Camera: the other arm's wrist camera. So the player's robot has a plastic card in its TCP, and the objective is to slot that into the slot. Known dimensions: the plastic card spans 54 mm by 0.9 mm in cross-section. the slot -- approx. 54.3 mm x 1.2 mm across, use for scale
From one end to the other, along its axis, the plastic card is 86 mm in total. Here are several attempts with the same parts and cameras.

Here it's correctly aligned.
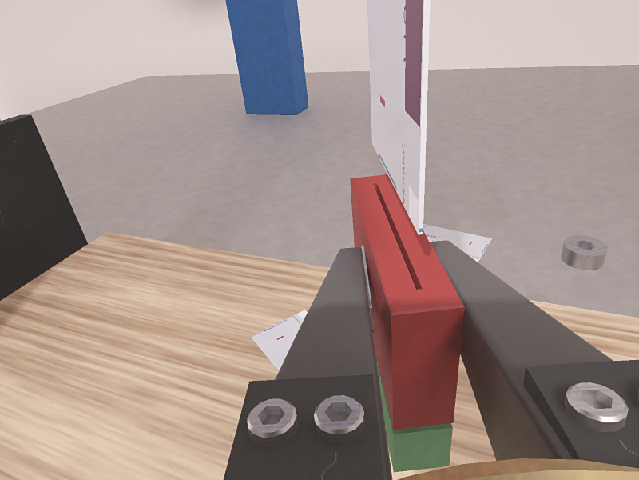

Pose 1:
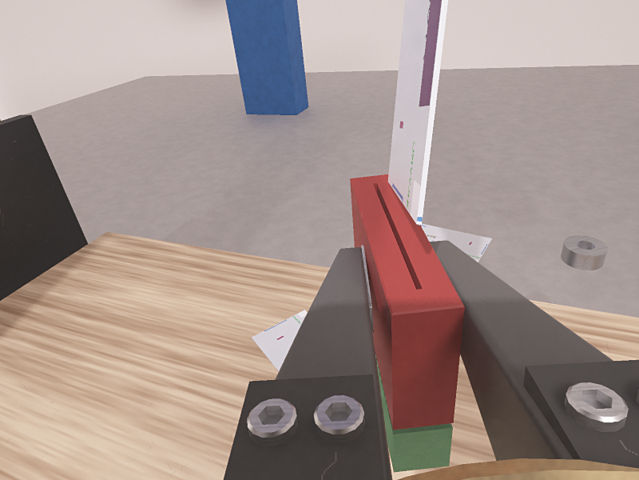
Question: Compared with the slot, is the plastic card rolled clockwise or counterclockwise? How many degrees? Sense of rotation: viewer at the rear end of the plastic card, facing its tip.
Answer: clockwise, 6°
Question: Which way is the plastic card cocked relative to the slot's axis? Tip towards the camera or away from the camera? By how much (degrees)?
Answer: towards, 16°
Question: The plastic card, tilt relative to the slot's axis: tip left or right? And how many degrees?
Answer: left, 6°
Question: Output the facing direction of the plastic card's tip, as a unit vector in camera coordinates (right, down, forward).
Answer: [-0.05, 0.96, 0.27]

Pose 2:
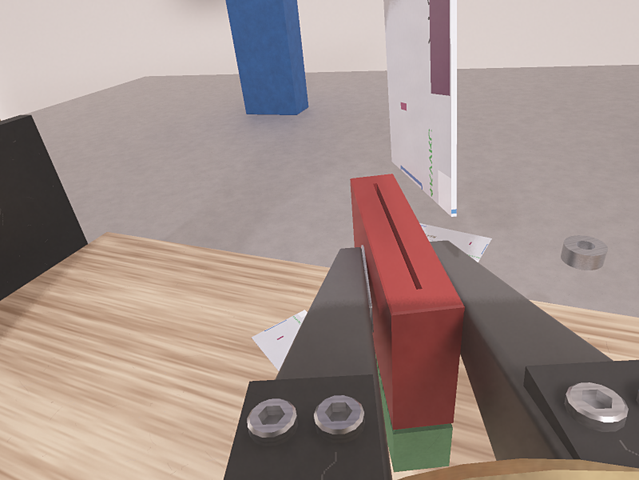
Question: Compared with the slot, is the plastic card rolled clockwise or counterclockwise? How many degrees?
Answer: 0°
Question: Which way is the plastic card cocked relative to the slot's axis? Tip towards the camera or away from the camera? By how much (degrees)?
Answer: towards, 10°
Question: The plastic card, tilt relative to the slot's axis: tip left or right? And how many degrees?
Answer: right, 3°
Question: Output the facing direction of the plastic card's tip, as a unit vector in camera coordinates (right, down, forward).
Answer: [0.11, 0.93, 0.35]

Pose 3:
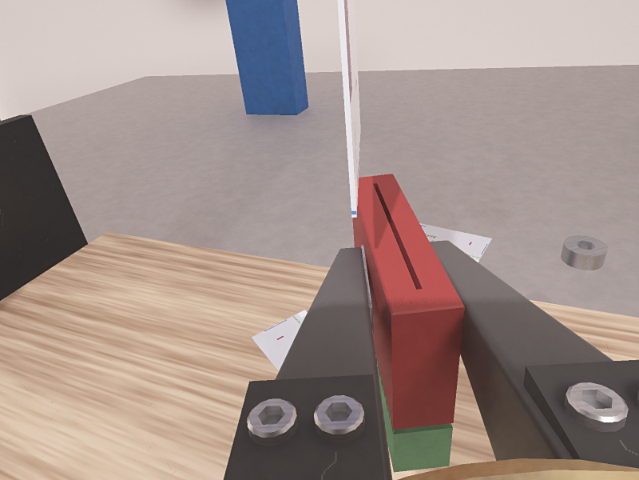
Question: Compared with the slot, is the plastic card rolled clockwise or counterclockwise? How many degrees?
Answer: clockwise, 9°
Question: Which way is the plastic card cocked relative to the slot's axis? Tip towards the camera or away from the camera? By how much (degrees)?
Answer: 0°
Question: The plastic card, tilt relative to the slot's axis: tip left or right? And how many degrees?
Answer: 0°
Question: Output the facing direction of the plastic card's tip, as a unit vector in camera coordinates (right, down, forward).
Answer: [0.10, 0.85, 0.51]

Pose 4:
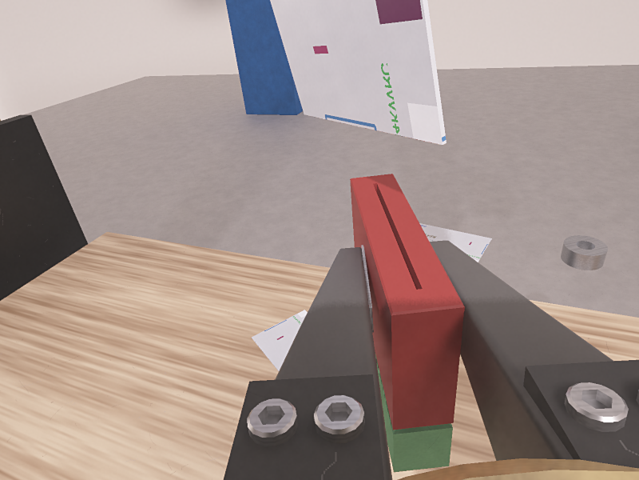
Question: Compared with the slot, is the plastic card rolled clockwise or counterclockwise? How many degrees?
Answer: counterclockwise, 26°
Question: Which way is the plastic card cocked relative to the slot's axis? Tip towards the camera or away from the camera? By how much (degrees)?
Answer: away, 1°
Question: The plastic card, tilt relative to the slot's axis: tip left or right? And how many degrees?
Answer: right, 10°
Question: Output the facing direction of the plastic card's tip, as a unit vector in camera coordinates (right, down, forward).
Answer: [0.27, 0.82, 0.50]
